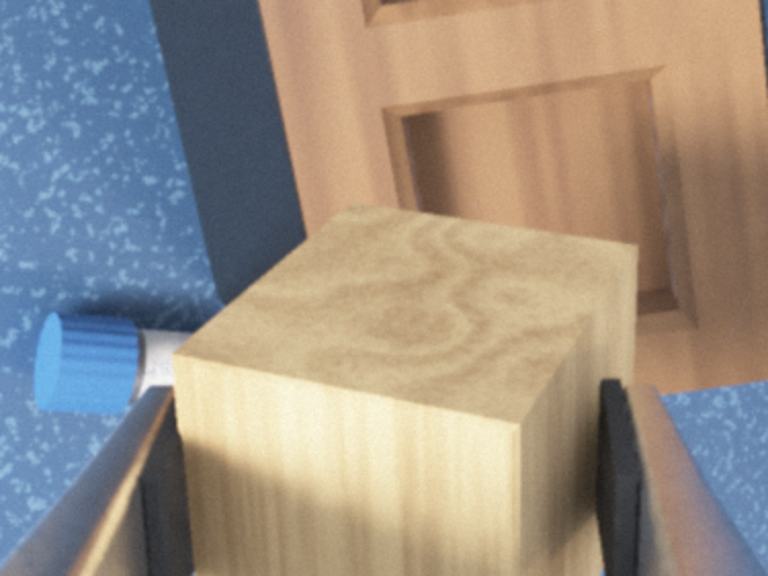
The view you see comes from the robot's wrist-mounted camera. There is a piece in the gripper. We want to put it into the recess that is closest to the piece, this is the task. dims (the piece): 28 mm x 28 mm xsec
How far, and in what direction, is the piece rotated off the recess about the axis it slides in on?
9 degrees clockwise
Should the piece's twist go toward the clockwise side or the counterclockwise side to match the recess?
counterclockwise
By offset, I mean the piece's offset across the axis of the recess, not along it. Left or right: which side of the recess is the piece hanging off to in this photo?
left
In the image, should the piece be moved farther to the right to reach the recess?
Yes
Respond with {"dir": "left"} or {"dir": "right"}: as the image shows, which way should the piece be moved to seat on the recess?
{"dir": "right"}
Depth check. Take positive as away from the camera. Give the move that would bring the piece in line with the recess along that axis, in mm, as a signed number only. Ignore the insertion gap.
+2.5
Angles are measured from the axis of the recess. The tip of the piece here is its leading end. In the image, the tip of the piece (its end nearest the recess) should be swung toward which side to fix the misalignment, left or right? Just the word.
left
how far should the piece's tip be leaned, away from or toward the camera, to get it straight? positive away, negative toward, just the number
+2°
